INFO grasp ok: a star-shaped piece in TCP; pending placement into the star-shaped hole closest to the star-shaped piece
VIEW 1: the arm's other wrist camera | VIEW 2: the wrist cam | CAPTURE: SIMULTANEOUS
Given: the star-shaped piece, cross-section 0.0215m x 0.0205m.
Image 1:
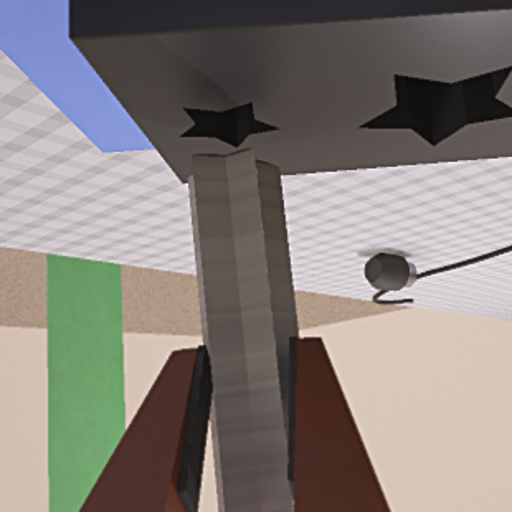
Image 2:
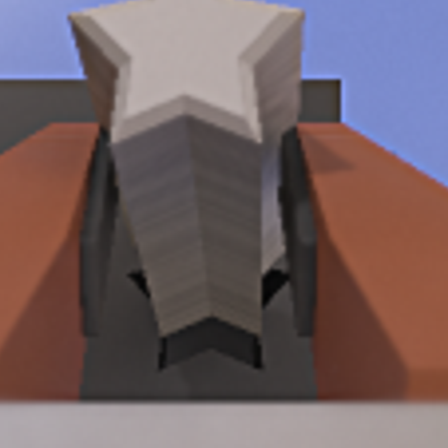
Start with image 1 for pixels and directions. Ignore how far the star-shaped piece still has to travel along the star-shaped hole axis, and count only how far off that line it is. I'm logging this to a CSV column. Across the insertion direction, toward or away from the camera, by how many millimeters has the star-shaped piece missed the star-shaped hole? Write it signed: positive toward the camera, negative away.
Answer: -1.9
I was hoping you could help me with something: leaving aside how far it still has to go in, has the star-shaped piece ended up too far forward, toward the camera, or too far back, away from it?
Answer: back
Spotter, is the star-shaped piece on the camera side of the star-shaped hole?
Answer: No
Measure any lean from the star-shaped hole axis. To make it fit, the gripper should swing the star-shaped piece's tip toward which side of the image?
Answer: Right
